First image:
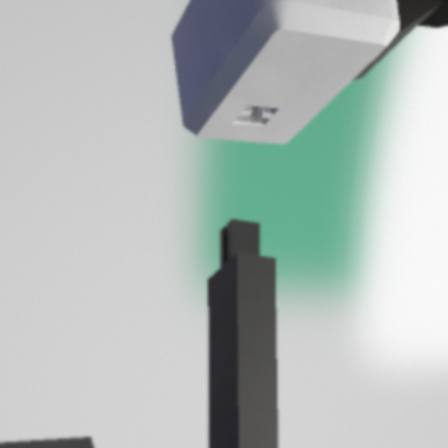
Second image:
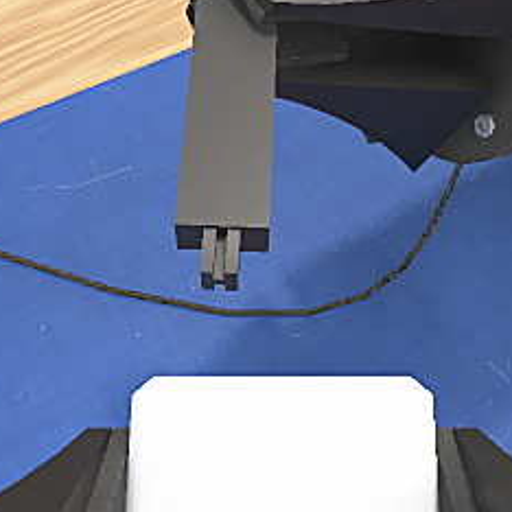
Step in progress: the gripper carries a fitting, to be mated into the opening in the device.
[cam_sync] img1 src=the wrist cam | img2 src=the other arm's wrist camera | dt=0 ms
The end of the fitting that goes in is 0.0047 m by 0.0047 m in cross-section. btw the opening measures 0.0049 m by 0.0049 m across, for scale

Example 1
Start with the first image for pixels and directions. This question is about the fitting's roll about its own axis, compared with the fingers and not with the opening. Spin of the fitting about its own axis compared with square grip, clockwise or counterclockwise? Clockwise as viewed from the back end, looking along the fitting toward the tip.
clockwise
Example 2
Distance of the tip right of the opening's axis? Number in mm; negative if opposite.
-4.6
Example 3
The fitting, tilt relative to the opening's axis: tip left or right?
right
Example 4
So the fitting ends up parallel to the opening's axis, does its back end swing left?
no
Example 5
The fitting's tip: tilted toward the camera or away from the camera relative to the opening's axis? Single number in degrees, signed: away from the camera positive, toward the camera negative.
5
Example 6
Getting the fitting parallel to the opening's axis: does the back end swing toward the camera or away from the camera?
away
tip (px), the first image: x=239, y=226
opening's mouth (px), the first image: x=255, y=116
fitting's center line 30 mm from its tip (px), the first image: x=241, y=423
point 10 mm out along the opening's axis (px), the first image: x=264, y=180
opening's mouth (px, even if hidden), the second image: x=230, y=398
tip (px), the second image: x=219, y=282
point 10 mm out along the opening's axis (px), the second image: x=232, y=317
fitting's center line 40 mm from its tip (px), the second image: x=235, y=52
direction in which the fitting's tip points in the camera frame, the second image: [-0.02, 0.88, -0.48]
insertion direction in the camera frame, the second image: [0.00, 0.94, -0.35]
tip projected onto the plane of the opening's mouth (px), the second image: x=216, y=406
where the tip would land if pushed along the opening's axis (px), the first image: x=225, y=120
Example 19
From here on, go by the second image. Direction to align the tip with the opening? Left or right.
right
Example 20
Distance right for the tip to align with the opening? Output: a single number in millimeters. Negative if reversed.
1.7
